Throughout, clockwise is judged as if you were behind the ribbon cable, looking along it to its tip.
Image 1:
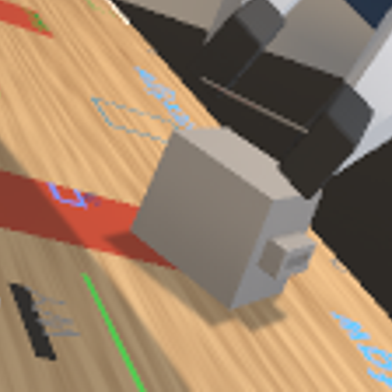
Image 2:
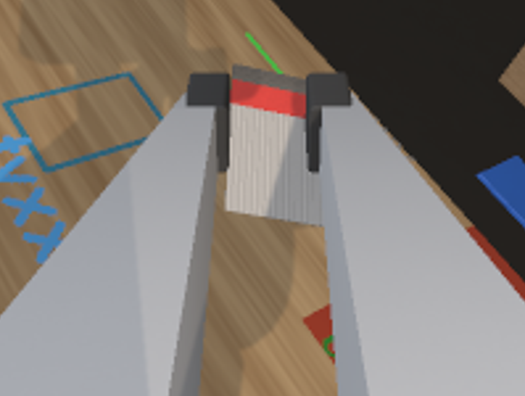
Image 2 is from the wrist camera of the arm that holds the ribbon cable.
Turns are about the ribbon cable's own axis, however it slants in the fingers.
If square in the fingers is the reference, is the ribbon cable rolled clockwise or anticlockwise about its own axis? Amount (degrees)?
19 degrees clockwise
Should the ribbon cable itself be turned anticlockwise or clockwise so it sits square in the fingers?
Anticlockwise
